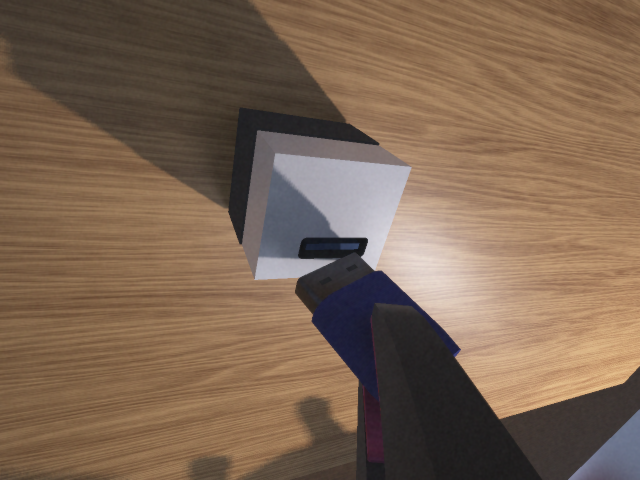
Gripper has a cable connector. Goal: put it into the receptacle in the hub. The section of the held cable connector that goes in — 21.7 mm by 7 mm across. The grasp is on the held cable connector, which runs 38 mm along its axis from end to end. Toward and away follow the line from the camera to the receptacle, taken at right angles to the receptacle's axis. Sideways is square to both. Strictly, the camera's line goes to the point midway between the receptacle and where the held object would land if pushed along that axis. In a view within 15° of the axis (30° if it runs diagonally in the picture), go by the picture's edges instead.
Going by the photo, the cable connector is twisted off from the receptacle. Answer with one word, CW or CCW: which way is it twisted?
CCW

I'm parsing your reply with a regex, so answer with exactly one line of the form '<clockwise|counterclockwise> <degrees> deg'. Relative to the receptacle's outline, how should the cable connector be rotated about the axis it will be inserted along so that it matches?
clockwise 9 deg

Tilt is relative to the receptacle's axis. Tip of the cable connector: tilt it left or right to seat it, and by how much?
Right by 9°

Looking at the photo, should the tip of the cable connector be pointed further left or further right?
It should be pointed further right.

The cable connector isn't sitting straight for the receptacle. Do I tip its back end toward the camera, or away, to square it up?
Toward

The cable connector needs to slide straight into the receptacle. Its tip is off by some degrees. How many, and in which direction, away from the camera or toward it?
20 degrees, toward the camera.

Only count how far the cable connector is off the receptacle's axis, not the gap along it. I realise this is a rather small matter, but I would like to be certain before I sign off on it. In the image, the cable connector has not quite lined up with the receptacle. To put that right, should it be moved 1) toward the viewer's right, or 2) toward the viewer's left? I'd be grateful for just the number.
1

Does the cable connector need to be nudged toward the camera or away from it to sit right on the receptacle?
Toward it
